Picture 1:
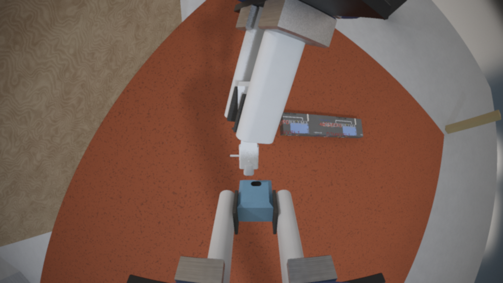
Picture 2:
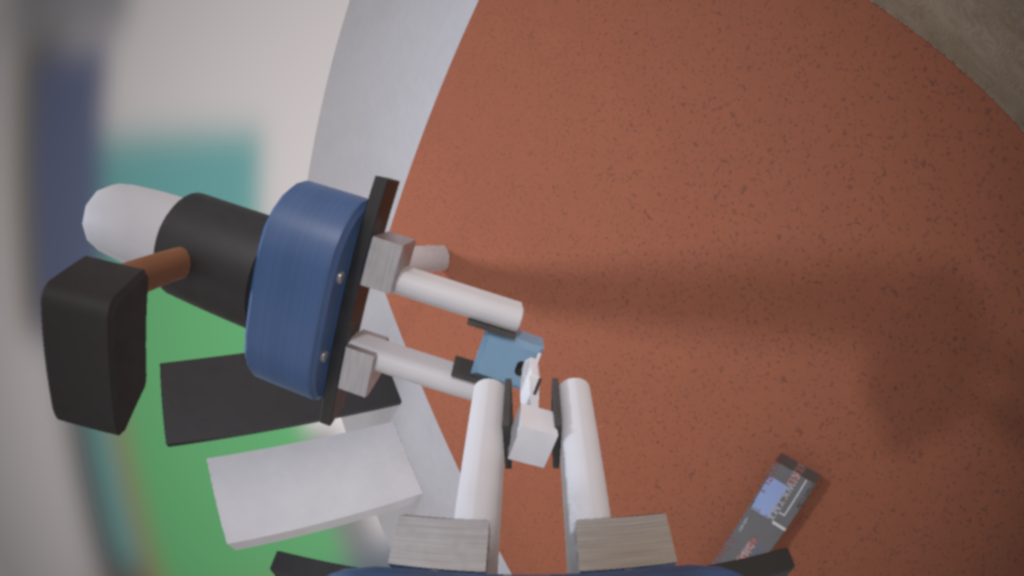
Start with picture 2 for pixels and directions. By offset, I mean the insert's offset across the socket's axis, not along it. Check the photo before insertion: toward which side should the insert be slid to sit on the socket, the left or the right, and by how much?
The left, 3.2 mm
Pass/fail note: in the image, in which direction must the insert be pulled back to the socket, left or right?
Left
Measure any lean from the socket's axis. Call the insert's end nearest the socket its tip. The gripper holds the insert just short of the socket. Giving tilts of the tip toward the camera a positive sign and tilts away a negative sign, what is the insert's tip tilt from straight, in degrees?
+2°
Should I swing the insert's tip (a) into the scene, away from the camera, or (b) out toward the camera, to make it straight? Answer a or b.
a
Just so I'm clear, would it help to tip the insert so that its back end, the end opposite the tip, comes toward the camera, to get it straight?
Yes
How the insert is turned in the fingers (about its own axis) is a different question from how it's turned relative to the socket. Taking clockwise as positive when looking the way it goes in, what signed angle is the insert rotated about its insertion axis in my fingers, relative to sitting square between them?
19°
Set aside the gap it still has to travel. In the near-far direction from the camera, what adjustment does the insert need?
Move it farther from the camera.
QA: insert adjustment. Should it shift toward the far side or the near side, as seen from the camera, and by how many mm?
Far side, 3.9 mm
